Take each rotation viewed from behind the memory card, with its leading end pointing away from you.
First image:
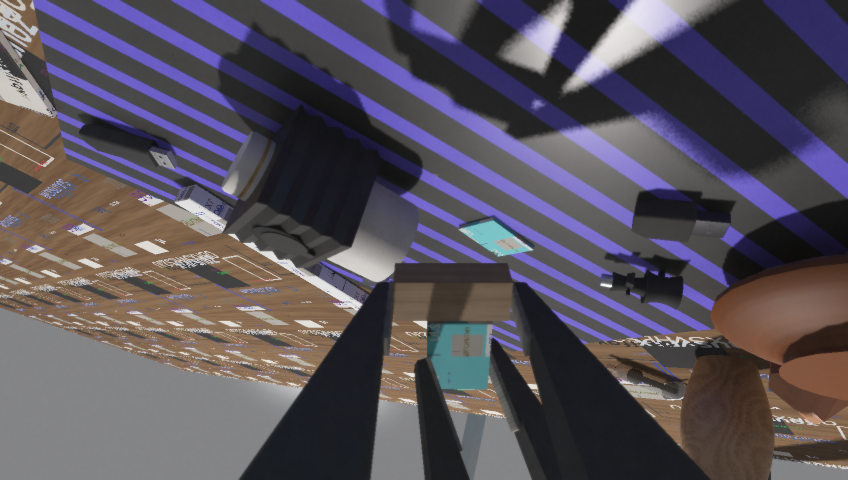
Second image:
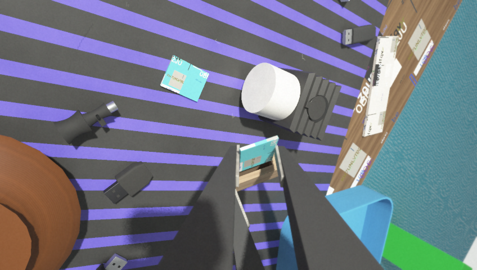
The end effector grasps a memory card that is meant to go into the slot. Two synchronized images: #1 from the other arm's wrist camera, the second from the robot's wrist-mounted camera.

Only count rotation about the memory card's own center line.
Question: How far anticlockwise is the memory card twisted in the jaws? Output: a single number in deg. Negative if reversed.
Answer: 22
